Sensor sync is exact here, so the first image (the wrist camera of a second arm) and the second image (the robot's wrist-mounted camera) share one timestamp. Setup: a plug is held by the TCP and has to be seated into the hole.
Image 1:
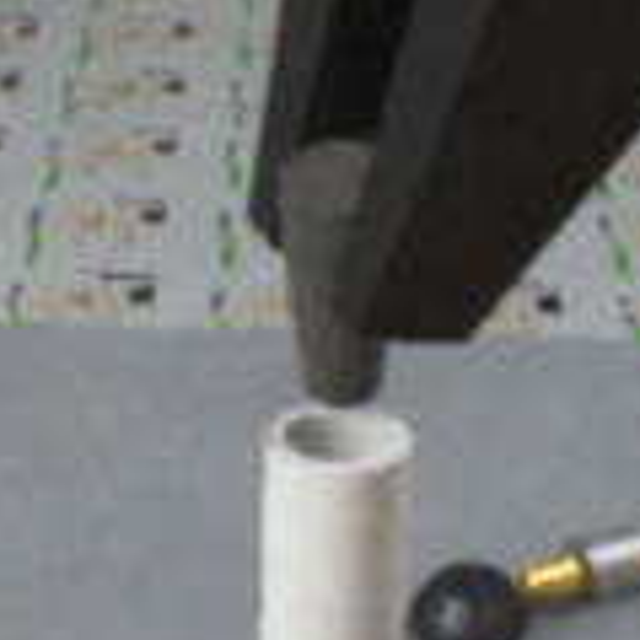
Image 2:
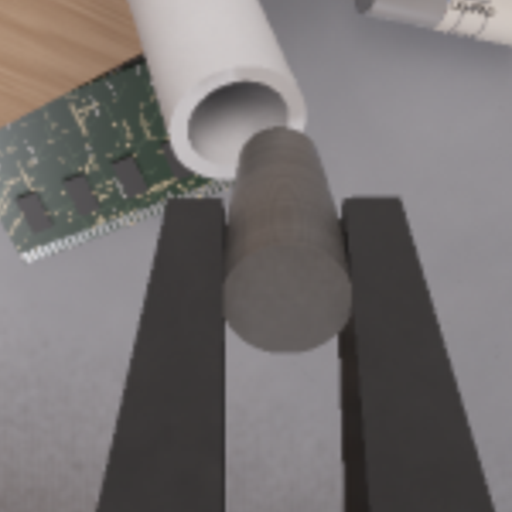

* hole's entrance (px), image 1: (338, 437)
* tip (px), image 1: (342, 380)
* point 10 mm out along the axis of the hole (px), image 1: (341, 356)
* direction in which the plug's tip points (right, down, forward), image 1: [0.07, 0.71, 0.70]
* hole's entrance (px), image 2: (238, 124)
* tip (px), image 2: (278, 163)
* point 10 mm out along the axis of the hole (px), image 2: (258, 177)
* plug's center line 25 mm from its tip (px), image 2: (286, 279)
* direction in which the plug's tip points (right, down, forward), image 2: [-0.01, -0.29, 0.96]
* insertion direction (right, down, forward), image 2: [-0.23, -0.46, 0.86]
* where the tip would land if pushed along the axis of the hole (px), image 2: (268, 139)
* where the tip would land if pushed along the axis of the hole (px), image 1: (341, 418)
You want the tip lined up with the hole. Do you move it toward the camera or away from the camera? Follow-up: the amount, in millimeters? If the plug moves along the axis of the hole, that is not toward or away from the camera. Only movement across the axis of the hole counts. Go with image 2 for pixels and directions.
toward, 4 mm
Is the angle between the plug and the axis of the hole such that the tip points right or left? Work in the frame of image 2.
right
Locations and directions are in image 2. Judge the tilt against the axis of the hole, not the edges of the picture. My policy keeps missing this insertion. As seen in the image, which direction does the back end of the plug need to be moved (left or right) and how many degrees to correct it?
Right, 8.5 degrees
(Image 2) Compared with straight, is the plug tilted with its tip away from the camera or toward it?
It's tilted with its tip away from the camera.
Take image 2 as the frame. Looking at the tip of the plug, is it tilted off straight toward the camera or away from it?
Away
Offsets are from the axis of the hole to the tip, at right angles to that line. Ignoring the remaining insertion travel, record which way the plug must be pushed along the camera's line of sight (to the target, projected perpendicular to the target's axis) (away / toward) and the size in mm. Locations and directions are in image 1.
Toward, 5 mm
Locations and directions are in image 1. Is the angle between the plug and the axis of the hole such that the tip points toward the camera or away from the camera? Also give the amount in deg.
away, 16.4°
